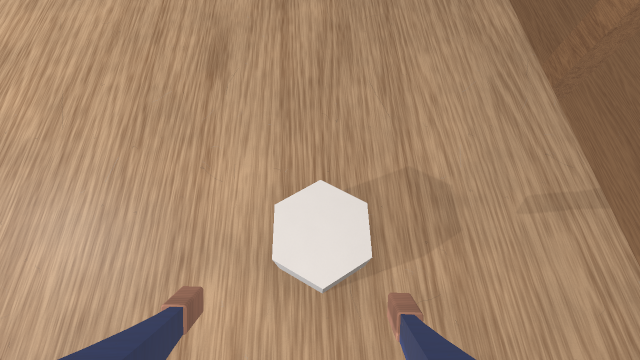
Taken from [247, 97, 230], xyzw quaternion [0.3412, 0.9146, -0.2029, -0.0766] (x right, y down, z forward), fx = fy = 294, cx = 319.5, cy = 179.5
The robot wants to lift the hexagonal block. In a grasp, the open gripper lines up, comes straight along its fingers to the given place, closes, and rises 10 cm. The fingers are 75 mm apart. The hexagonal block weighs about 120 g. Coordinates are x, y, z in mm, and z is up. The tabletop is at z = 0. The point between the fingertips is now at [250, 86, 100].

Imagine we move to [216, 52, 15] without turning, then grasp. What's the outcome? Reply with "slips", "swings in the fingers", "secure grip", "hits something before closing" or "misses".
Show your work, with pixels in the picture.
Open fingertips: [259, 235] and [360, 238]
Their height above the table: 15 mm
Way in: a finger hits the hexagonal block at [370, 258].
Answer: hits something before closing
